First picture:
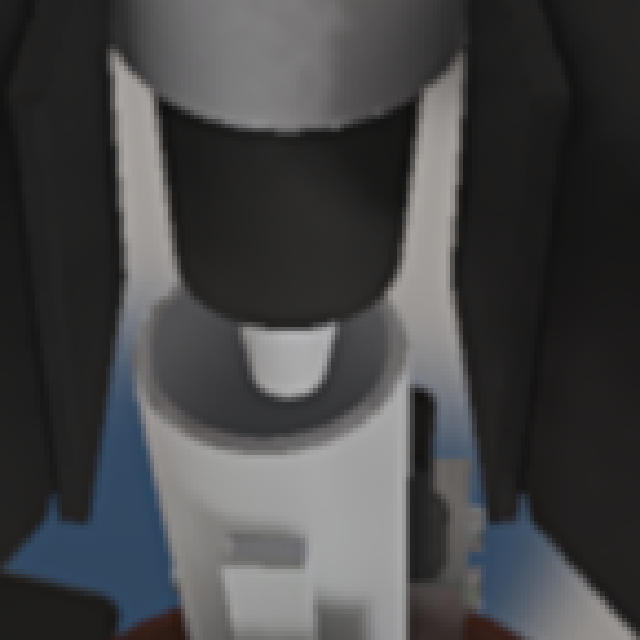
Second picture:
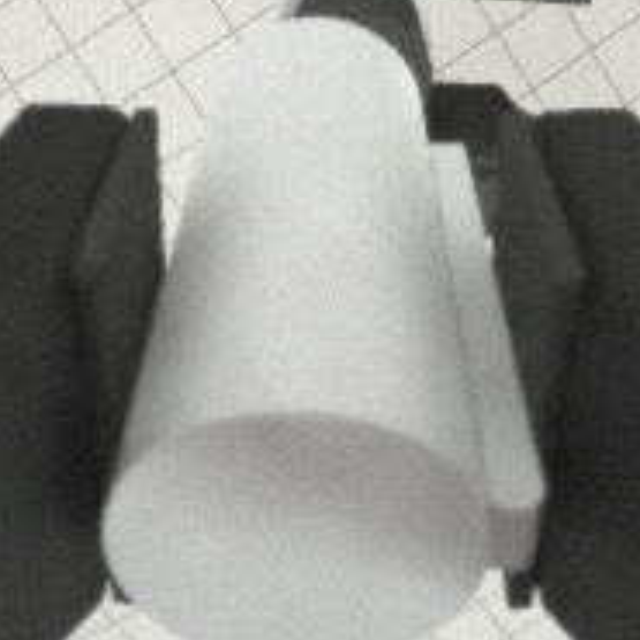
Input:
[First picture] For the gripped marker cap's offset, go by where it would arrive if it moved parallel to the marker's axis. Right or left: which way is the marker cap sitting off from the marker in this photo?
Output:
left

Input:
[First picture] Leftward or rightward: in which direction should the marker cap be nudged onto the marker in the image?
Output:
Rightward

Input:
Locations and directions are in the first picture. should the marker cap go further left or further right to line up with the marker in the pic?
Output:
further right

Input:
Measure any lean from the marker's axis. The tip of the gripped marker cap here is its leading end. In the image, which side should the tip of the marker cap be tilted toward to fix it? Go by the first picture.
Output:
Right

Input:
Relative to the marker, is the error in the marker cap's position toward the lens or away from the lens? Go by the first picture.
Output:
Away from the lens

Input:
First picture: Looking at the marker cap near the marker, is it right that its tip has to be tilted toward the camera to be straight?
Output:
No

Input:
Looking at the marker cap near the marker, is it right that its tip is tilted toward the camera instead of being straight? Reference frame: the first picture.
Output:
Yes

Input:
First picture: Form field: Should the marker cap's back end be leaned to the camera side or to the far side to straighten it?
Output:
The back end should be leaned 3° to the camera side.
